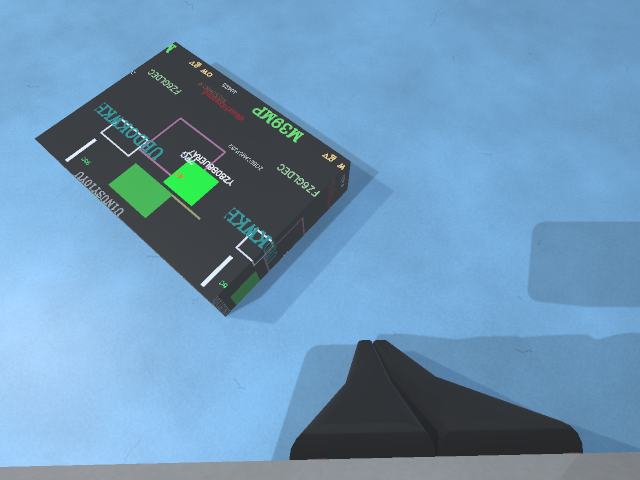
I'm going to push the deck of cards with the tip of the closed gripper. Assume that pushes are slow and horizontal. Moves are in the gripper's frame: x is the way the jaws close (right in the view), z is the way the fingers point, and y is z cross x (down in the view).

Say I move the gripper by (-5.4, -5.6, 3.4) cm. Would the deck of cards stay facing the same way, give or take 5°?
Yes

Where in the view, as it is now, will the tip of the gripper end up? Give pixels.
(220, 182)
